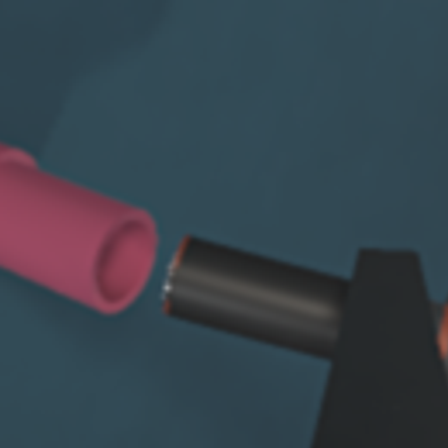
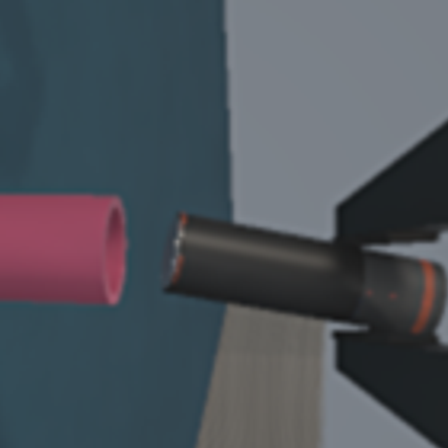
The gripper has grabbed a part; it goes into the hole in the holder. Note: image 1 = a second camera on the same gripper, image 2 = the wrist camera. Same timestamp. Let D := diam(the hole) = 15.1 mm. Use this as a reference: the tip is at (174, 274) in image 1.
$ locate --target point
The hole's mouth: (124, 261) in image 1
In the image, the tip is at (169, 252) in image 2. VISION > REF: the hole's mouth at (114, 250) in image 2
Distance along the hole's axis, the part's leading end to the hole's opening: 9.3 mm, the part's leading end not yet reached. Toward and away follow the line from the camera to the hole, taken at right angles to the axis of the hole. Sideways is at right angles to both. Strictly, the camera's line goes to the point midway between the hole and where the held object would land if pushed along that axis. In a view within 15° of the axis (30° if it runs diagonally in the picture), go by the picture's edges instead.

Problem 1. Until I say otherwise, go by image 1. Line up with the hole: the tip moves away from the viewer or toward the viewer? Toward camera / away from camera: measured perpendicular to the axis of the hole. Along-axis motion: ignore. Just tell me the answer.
toward
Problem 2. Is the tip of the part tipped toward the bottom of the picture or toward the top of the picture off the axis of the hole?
down
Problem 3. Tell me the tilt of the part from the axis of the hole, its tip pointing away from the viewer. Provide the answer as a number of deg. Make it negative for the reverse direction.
-20.4
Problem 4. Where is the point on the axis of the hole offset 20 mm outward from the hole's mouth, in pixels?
(221, 300)
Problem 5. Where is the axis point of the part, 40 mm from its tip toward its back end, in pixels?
(404, 336)
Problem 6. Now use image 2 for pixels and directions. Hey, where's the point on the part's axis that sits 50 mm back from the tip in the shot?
(432, 300)
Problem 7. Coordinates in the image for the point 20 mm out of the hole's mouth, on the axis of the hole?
(229, 253)
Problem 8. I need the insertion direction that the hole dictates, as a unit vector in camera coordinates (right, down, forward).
[-0.98, -0.03, 0.22]
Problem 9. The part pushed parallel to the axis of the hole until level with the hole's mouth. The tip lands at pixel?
(117, 250)
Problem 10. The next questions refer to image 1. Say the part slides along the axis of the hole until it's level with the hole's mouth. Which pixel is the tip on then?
(130, 256)
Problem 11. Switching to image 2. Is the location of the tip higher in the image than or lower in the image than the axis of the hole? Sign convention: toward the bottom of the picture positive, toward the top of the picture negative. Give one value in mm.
0
